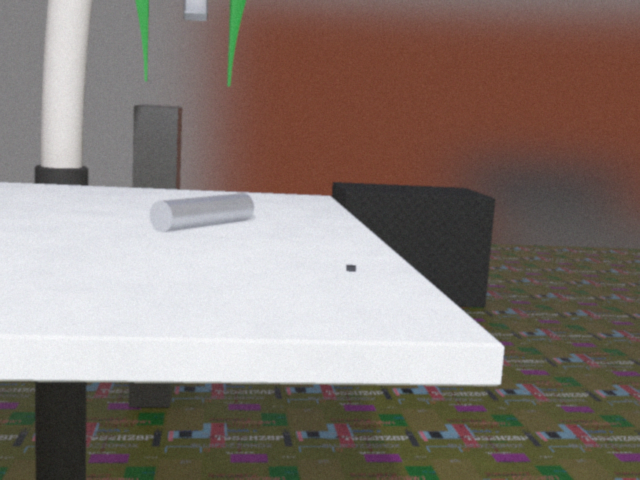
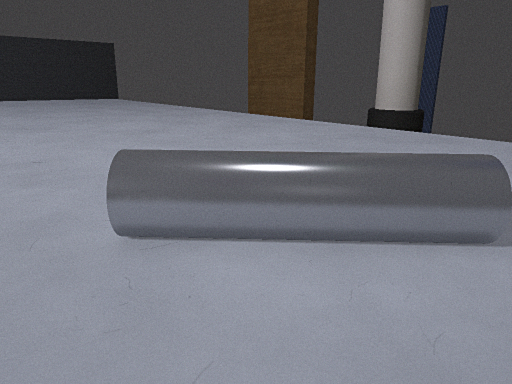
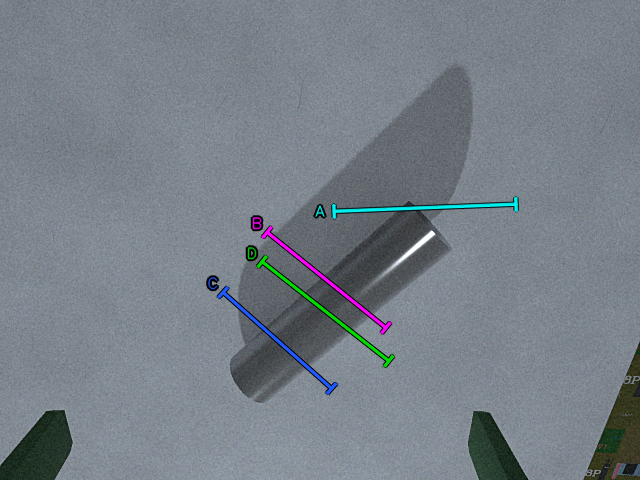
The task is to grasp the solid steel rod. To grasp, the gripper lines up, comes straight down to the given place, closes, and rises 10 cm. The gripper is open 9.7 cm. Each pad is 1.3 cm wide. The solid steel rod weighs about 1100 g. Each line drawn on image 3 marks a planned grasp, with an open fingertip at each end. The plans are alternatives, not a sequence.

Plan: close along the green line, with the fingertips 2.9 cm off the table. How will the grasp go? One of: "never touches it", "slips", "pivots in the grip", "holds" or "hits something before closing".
slips

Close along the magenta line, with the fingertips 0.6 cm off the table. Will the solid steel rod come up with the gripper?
Yes.
